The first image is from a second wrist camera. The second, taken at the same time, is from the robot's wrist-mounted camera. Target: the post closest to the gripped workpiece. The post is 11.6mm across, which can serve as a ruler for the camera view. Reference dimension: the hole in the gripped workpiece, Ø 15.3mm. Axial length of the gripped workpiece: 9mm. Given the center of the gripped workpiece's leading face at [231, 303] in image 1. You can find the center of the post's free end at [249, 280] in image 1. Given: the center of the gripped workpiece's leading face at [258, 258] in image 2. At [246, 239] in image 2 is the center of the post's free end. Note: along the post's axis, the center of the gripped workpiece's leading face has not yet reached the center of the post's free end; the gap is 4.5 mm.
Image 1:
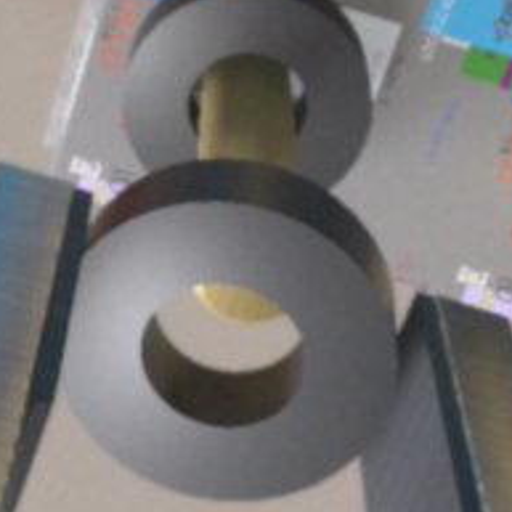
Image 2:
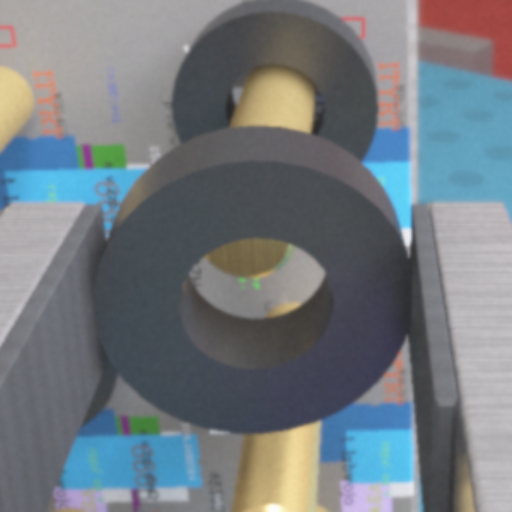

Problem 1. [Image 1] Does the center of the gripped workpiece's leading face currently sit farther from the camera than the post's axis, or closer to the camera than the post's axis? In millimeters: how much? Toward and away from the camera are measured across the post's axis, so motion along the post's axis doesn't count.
Closer, 0.4 mm

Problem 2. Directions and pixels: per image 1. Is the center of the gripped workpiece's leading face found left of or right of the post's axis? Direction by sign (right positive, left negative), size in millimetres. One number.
-1.8

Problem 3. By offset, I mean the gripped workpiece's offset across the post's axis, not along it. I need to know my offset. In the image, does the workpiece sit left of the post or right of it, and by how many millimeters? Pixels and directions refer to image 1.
Left of it, 1.8 mm
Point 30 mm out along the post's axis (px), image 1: [252, 495]
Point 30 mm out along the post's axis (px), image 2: [202, 428]
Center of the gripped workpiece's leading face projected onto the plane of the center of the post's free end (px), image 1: [231, 277]
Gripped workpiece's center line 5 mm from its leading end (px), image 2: [257, 284]
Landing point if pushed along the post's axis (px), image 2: [262, 237]

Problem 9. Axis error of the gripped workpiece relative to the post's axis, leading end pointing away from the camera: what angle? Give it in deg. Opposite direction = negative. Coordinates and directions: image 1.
2

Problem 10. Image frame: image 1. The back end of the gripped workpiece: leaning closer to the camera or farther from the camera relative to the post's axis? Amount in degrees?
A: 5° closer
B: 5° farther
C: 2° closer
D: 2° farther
C
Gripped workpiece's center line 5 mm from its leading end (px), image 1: [226, 333]
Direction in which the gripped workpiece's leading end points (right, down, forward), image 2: [-0.09, -0.33, 0.94]

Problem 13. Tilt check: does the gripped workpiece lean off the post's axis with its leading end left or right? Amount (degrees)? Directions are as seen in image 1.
Right, 5°

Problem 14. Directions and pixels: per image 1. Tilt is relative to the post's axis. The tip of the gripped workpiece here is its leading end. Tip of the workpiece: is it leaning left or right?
Right.
